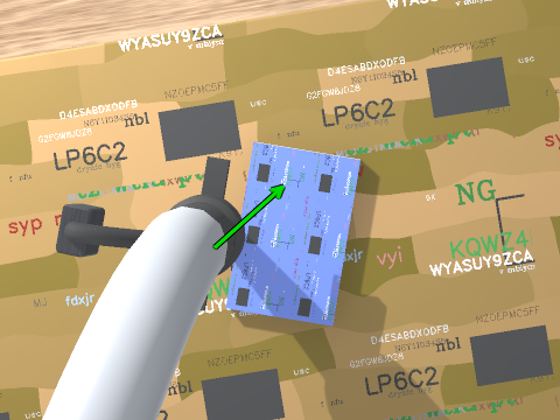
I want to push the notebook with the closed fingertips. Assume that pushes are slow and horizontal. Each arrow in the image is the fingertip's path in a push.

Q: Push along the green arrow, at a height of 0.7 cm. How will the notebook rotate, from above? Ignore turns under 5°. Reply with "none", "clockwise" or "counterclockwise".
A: clockwise
